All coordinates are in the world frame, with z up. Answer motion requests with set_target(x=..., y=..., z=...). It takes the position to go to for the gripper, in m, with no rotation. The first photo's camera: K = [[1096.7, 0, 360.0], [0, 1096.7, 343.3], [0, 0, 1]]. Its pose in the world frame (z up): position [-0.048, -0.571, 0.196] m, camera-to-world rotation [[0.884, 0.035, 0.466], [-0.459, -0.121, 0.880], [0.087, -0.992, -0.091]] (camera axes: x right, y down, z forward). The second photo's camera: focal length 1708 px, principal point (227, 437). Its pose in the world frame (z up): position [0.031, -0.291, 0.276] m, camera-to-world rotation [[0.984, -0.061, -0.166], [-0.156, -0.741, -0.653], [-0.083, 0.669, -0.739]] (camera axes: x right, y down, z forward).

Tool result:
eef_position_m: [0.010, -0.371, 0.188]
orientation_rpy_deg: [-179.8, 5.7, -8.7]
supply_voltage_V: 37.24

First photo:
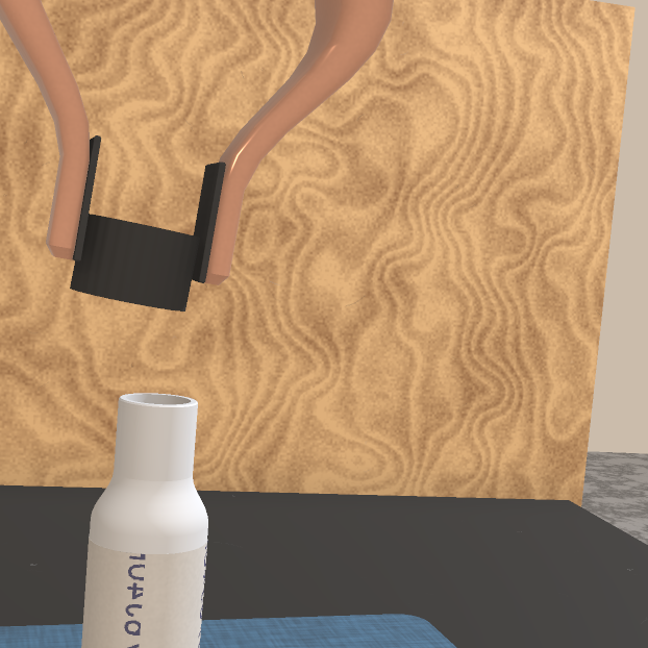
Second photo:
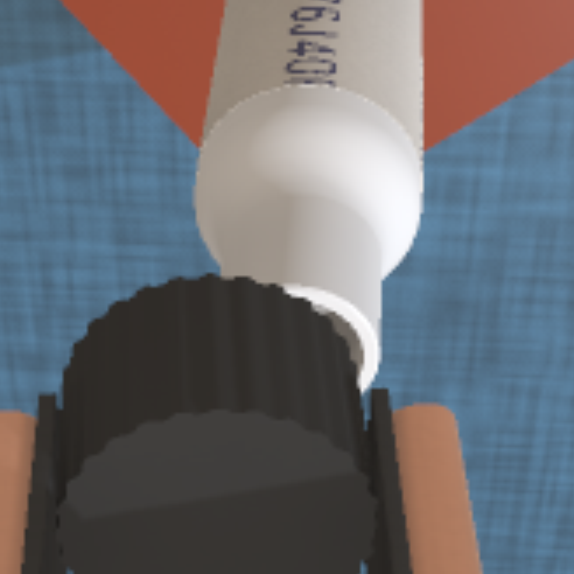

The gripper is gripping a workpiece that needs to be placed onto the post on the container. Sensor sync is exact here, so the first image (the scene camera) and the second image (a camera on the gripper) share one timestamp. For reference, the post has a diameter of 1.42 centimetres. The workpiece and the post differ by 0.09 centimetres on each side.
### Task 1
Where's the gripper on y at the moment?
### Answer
-0.371
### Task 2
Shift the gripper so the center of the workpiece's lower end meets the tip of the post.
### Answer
set_target(x=0.014, y=-0.382, z=0.171)
